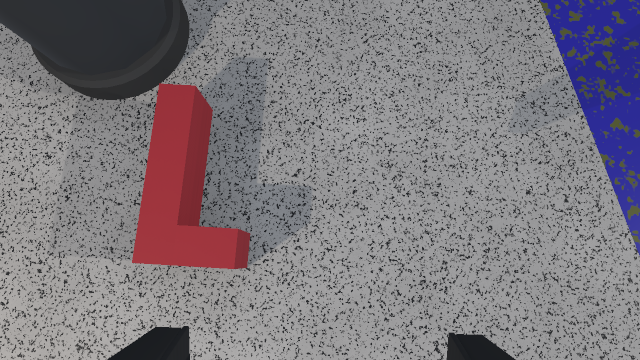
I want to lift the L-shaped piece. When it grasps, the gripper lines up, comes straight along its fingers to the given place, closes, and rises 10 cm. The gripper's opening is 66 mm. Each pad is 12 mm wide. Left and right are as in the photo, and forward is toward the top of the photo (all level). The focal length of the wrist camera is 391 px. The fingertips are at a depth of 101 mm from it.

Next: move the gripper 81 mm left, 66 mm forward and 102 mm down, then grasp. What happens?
It's held firmly, and lifts cleanly.

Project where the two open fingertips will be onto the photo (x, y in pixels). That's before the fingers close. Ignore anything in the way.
(111, 178) and (232, 180)

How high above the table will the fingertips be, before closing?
15 mm
